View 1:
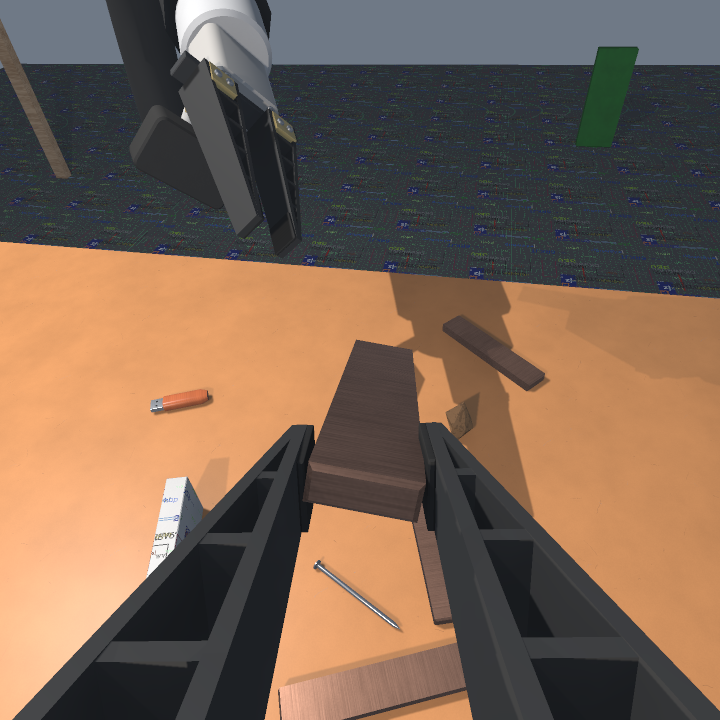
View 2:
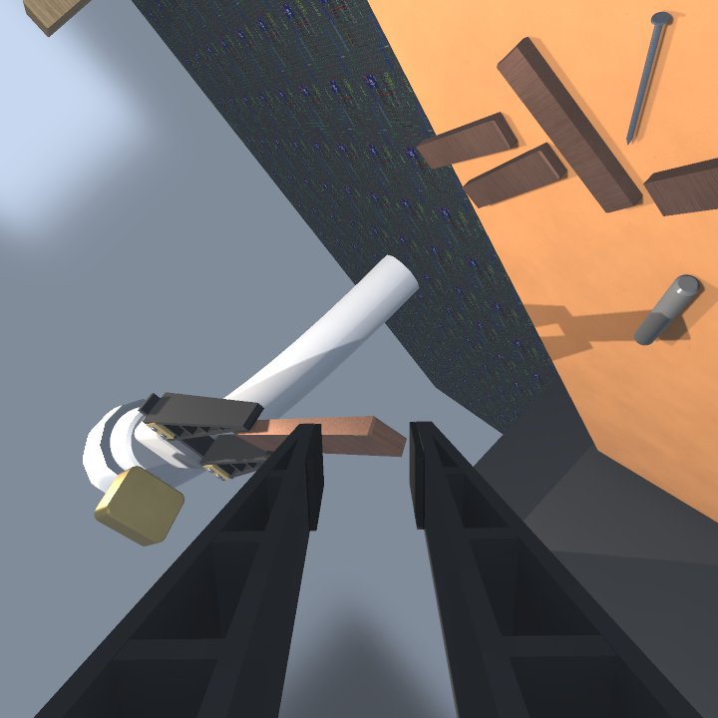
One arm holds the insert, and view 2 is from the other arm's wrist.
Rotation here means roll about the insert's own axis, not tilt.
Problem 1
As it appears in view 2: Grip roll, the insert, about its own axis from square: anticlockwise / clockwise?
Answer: Anticlockwise

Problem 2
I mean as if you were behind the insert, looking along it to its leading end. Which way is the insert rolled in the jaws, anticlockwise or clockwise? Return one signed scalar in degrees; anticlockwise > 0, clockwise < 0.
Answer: -11

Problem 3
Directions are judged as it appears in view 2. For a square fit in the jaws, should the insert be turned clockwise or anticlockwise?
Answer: Clockwise
